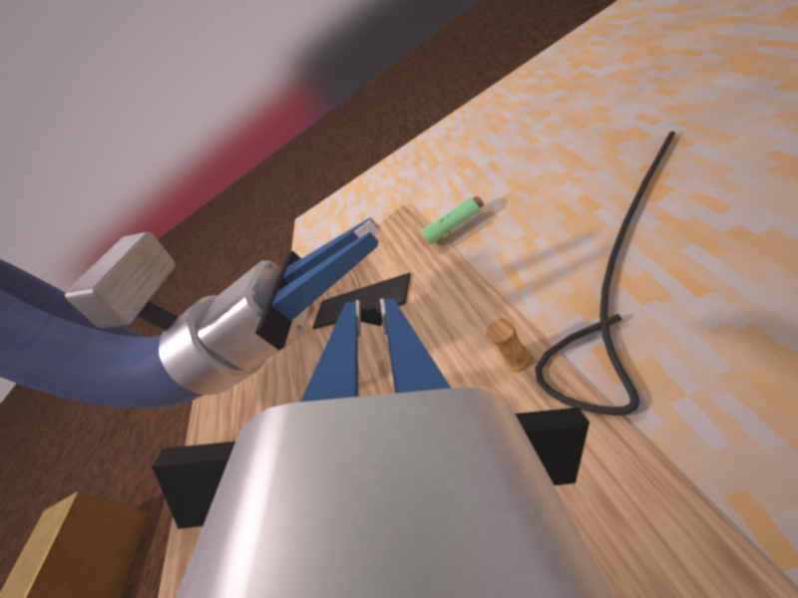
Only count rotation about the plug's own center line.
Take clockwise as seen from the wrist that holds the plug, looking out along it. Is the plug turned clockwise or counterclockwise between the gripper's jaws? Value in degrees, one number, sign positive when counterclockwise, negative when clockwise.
-18
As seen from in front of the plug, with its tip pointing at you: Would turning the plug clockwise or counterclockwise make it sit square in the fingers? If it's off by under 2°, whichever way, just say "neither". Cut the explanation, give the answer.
clockwise
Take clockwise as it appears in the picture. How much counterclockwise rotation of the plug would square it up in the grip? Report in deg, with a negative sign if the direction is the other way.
18
